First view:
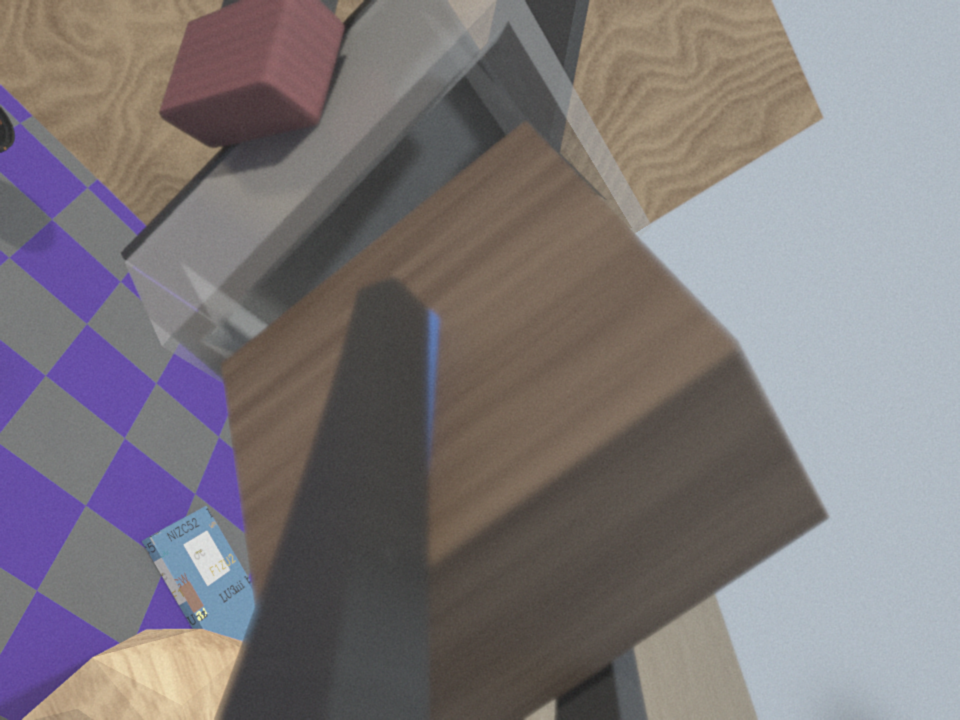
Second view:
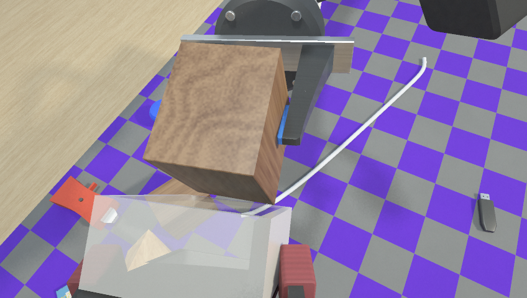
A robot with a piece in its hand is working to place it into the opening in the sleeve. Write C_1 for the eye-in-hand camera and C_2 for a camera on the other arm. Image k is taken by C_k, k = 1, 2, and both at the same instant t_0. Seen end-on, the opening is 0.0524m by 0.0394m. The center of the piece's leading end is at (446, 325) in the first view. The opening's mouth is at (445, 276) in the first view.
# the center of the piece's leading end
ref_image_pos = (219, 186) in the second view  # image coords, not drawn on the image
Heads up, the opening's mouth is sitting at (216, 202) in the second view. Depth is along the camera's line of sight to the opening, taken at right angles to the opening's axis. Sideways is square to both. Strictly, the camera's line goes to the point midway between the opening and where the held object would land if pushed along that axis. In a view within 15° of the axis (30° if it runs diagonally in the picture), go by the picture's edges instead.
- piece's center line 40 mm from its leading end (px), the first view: (559, 546)
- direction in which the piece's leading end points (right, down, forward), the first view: [-0.33, -0.61, 0.72]
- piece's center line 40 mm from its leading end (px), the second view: (241, 93)
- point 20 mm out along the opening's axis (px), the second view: (223, 148)
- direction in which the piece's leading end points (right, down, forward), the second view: [-0.19, 0.93, -0.31]
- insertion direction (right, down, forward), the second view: [-0.11, 0.99, -0.12]
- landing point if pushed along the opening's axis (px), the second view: (217, 201)
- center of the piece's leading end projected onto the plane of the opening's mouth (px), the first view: (426, 306)

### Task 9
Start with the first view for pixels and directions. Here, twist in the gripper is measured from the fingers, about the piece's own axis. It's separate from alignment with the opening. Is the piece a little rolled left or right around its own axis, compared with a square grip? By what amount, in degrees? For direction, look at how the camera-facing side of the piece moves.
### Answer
0 degrees

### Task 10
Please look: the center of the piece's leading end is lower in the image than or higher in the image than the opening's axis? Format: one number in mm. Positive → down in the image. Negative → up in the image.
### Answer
5.1

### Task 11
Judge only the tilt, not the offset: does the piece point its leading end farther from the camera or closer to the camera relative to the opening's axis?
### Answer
farther

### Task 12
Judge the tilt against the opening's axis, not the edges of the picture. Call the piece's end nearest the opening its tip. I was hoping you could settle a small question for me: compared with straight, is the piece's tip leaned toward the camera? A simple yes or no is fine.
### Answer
No

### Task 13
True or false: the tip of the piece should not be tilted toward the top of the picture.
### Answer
True

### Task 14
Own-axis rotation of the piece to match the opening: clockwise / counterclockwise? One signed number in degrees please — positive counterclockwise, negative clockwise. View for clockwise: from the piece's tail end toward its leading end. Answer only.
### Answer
1

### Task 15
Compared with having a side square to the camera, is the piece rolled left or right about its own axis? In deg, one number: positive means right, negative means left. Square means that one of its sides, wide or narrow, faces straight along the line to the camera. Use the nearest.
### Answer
-13
